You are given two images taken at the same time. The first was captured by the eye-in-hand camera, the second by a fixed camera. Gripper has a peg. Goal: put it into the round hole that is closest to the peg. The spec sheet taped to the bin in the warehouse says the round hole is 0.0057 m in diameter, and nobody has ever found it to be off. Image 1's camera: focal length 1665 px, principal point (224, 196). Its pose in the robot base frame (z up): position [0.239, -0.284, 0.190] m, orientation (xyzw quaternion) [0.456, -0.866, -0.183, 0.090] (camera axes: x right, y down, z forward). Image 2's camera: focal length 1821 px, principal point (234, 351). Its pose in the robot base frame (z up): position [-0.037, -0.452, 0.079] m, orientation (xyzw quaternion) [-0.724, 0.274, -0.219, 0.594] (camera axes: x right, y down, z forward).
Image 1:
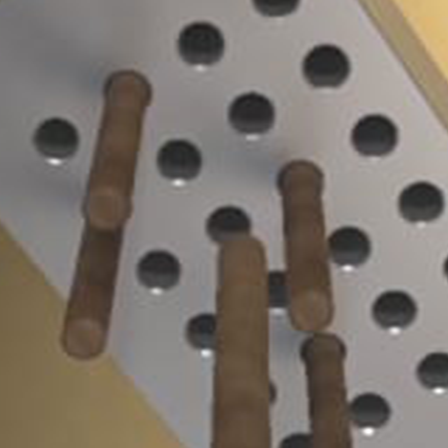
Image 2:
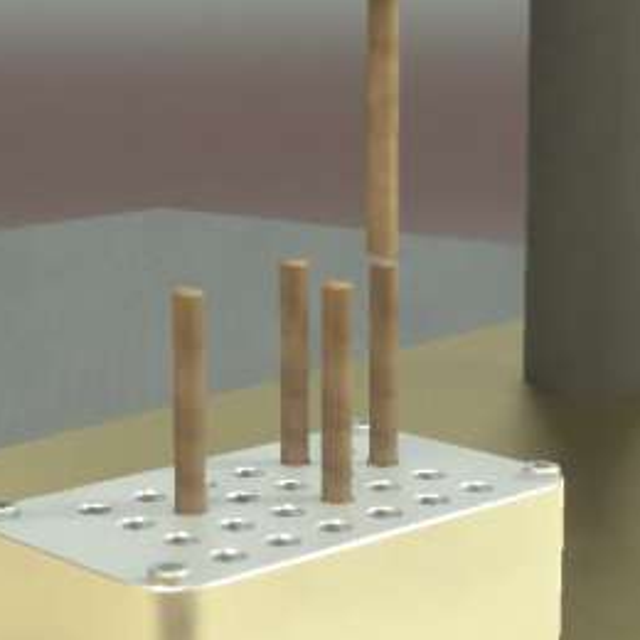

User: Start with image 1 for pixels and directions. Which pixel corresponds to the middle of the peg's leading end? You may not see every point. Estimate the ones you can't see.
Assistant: (242, 252)
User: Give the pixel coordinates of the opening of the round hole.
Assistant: (251, 115)
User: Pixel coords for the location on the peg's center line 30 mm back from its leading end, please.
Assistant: (241, 402)
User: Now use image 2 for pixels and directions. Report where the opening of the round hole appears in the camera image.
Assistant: (383, 486)
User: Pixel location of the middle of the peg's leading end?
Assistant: (382, 255)
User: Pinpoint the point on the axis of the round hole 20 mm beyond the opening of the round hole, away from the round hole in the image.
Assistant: (384, 371)
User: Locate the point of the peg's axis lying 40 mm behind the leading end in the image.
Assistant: (383, 10)
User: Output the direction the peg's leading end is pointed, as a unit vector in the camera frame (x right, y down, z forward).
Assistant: [0.01, 0.98, 0.20]
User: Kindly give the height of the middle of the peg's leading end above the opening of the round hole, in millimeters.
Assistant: 39.5 mm
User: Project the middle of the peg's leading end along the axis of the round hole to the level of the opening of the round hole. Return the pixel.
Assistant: (380, 484)
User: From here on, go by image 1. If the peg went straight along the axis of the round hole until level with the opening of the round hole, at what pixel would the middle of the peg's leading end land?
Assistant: (242, 117)
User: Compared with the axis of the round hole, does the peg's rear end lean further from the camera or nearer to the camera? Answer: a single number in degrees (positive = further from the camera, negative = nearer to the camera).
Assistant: 0
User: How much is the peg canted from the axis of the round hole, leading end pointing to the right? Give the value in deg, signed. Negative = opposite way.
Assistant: 0
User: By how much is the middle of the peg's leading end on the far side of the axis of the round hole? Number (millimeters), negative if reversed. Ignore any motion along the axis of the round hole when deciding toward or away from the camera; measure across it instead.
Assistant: 0.3
